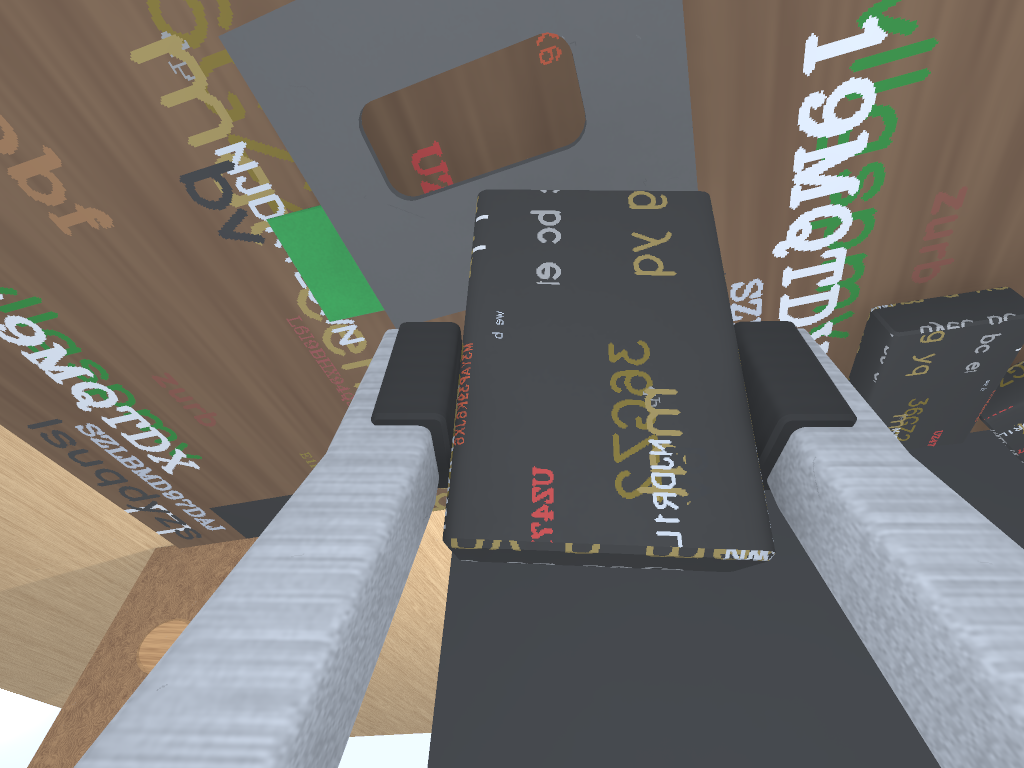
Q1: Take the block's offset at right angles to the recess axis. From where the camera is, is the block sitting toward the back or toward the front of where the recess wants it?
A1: back
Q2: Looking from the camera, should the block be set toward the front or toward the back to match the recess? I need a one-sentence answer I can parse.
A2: It should be set toward the front.
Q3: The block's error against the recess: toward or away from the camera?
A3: Away
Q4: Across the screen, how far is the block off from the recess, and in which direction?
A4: 20.3 mm to the right
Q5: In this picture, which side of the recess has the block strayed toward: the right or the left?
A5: It has strayed toward the right.
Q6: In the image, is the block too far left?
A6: No
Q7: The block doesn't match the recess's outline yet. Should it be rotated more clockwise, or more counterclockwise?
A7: It should be rotated more counterclockwise.
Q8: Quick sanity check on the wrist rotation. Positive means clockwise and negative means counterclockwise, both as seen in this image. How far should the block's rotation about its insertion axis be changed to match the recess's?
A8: -18°
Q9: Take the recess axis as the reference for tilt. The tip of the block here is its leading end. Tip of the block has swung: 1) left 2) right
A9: 2
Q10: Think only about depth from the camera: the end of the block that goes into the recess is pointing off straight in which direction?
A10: Toward the camera
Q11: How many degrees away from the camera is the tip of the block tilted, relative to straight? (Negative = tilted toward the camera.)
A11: -21°
